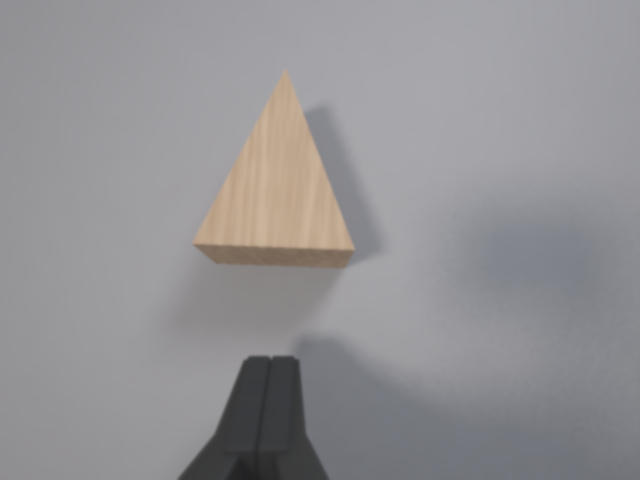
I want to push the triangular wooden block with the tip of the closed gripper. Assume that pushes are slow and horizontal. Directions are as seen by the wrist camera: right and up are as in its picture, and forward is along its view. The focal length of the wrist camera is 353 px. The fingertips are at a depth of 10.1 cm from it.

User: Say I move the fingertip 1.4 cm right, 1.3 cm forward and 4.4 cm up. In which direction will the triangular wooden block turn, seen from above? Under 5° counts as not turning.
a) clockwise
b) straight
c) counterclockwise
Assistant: c

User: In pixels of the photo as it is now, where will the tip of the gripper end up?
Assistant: (322, 238)

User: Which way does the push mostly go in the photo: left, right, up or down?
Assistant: up

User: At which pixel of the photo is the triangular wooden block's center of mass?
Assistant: (281, 198)

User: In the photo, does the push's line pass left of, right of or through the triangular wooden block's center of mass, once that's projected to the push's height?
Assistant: Right of it
